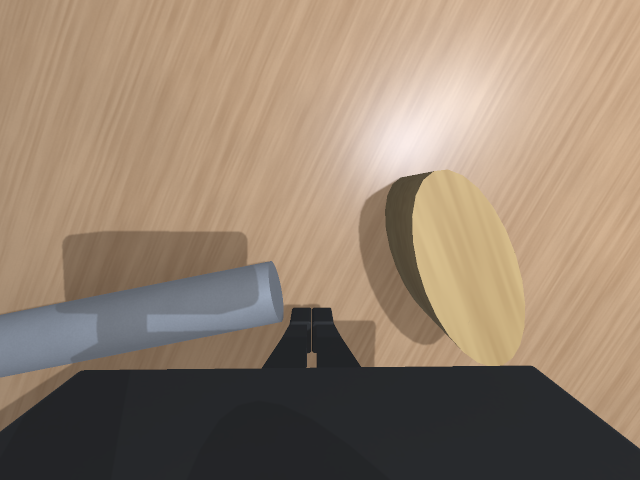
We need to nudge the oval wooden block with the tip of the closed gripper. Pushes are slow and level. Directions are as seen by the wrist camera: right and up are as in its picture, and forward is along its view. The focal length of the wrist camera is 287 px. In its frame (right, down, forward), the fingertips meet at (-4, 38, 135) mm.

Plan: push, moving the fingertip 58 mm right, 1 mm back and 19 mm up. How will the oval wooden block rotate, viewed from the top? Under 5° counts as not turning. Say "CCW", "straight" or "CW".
CCW

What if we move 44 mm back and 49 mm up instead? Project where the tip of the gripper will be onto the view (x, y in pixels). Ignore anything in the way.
(307, 205)
